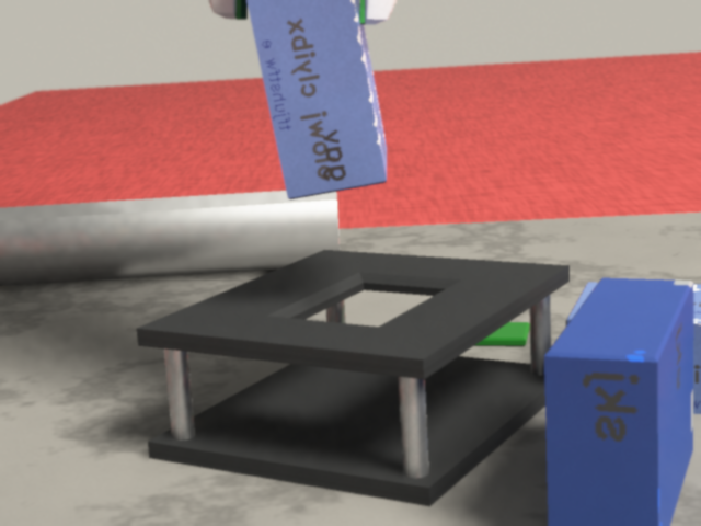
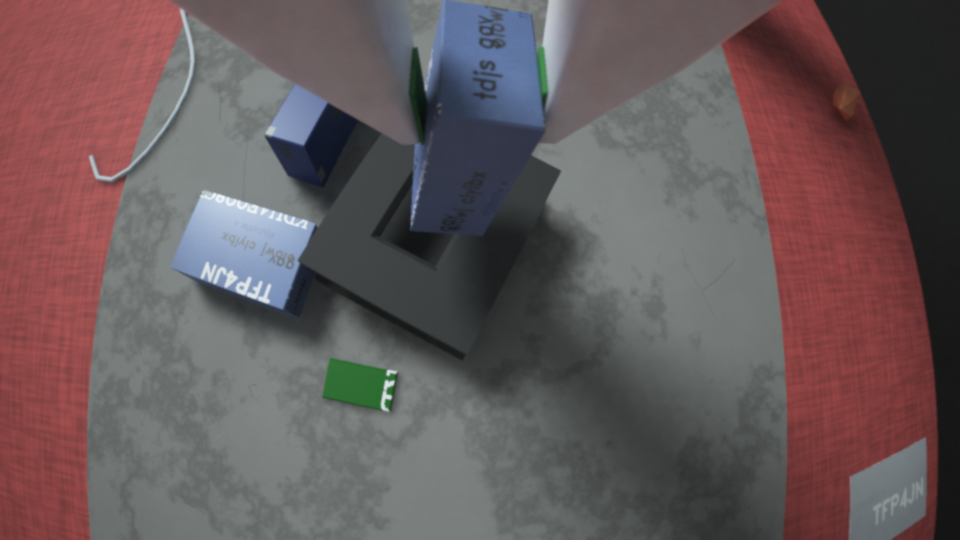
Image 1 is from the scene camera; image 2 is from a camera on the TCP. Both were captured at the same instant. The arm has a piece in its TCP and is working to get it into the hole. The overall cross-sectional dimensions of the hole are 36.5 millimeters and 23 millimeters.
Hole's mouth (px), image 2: [432, 206]

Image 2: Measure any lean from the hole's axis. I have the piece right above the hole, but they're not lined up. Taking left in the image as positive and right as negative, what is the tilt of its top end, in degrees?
-7.3°

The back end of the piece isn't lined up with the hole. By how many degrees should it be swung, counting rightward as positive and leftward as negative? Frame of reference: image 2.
-7.3°

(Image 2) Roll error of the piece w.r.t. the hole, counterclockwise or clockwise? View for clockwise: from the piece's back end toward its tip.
Counterclockwise

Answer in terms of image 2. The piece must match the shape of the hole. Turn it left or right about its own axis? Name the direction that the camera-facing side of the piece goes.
Left
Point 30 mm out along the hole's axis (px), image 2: [432, 167]

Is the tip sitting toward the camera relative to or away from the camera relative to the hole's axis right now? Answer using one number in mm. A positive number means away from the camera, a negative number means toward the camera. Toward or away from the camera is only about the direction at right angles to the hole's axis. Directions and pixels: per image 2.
-3

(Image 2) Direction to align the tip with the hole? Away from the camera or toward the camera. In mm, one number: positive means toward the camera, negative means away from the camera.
-3
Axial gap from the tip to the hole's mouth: 27 mm

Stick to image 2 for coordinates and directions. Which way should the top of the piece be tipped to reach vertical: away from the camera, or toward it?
toward

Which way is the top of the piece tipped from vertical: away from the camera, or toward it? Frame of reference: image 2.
away

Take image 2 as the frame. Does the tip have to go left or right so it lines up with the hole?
Left

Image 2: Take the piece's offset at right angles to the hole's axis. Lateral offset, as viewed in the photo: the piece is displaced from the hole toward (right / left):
Right
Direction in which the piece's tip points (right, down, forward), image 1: [0.19, 0.95, 0.26]
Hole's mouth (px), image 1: [368, 297]
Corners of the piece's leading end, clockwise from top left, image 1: [301, 167], [385, 152], [384, 183], [290, 199]
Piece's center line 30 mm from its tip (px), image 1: [314, 38]
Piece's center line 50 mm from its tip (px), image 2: [486, 70]
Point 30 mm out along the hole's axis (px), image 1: [360, 162]
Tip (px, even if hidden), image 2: [447, 181]
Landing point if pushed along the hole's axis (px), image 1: [347, 294]
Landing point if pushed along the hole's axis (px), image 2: [444, 215]
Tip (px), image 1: [340, 174]
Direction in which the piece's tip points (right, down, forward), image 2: [-0.22, 0.31, 0.93]

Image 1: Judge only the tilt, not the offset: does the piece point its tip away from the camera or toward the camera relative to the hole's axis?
Away

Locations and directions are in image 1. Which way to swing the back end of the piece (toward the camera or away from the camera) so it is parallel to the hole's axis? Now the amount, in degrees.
Away, 2.6 degrees
